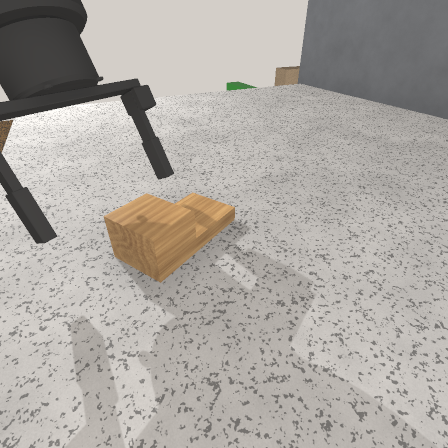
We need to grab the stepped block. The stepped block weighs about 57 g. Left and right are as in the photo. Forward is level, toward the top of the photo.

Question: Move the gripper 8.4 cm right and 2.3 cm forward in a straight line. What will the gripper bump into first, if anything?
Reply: The stepped block
